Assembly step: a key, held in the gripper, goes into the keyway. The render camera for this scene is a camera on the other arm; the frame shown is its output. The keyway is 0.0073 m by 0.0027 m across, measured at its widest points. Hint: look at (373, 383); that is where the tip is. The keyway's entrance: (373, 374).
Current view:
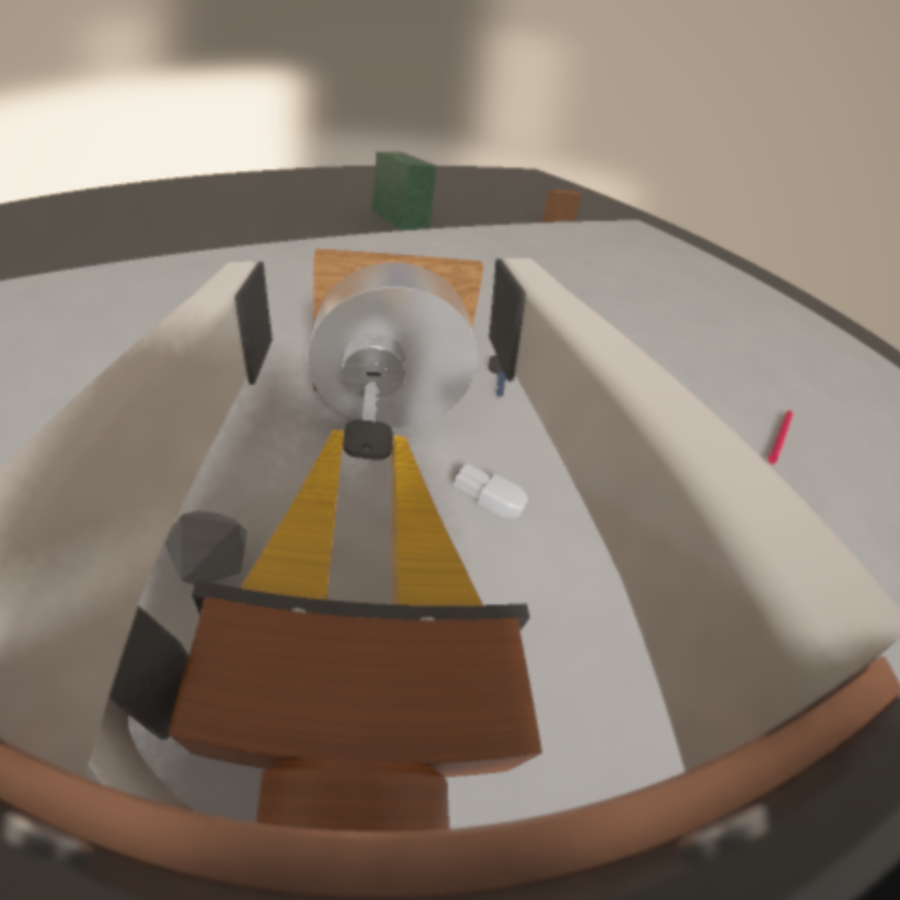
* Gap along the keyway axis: 6 mm
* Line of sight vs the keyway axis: 36.0°
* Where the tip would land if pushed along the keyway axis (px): (373, 376)

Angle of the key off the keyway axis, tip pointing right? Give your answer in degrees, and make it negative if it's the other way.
1.8

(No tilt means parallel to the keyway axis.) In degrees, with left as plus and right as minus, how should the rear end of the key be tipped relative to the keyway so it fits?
-1.8°
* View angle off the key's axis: 37.1°

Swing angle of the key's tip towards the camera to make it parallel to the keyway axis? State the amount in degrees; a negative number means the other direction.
0.1

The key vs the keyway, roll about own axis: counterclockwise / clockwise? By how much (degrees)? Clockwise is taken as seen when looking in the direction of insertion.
Hard to tell from this view: probably between 16.0° clockwise and 24.0° counterclockwise. A closer look or another angle would help.
